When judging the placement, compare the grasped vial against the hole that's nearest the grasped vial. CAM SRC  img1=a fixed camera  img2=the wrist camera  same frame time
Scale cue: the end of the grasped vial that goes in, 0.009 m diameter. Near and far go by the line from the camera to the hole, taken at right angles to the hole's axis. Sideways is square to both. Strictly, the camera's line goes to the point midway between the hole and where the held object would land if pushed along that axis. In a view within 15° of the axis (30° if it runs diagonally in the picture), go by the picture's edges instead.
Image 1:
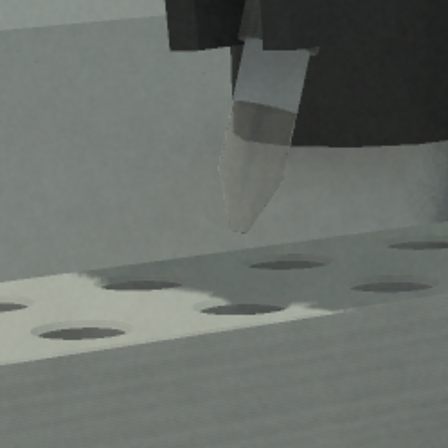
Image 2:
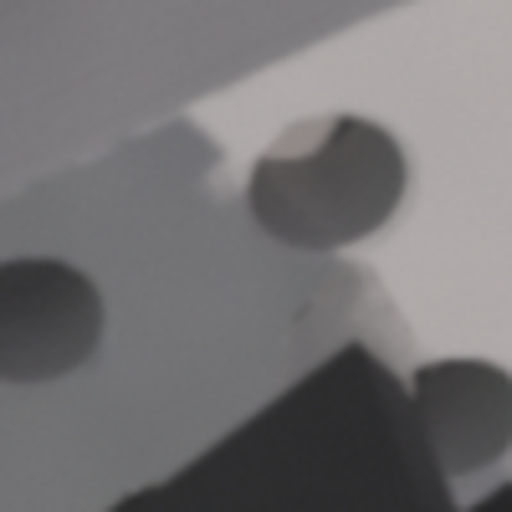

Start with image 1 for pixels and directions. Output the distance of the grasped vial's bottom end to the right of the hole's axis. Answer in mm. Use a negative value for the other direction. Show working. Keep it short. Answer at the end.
Tip at (238, 232), hole at (241, 305)
Gap along the axis ≈ 10.1 mm
Pushed straight in, it lands at (240, 304)
Its miss has a component of 1.7 px to the left
Scale that way ≈ 7.26 px/mm
Offset = 1.7 / 7.26 = 0.2 mm
Answer: -0.2
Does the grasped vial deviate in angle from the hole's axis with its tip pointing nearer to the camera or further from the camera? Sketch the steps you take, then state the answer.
If it were straight, the grasped vial would be seen about 81° from end-on
It's seen about 93° from end-on
Its tail end leans 93 - 81 = 12° further from the camera, so its tip points nearer to the camera
Answer: nearer
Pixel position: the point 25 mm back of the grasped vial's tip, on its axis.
(275, 55)
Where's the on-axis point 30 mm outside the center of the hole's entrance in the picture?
(235, 88)
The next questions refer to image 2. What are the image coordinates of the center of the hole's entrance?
(329, 189)
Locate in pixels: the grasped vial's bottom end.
(357, 269)
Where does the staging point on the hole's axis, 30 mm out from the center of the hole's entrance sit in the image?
(421, 408)
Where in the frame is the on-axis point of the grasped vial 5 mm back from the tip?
(352, 314)
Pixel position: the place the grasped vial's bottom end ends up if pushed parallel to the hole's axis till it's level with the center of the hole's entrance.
(329, 202)
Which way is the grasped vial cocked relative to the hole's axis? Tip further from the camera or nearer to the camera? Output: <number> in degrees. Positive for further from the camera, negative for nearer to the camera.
-4
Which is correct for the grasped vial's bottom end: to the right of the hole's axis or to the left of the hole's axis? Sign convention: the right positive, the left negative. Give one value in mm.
-0.4
